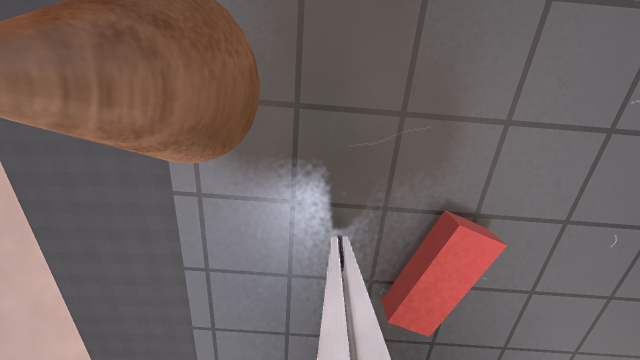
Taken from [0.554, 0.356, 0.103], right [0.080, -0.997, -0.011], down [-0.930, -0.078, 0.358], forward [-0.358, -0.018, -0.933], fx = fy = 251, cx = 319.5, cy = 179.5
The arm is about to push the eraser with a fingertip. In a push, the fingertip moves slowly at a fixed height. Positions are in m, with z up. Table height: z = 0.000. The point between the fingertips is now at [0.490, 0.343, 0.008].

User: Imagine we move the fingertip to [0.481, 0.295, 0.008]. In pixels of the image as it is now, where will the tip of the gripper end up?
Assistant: [440, 264]

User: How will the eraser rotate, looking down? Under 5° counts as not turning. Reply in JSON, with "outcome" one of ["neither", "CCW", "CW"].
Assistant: {"outcome": "CW"}

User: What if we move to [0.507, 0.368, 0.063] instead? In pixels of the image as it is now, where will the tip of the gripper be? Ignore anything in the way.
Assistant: [249, 314]

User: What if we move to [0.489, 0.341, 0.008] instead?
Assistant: [344, 242]

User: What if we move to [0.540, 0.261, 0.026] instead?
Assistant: [619, 158]
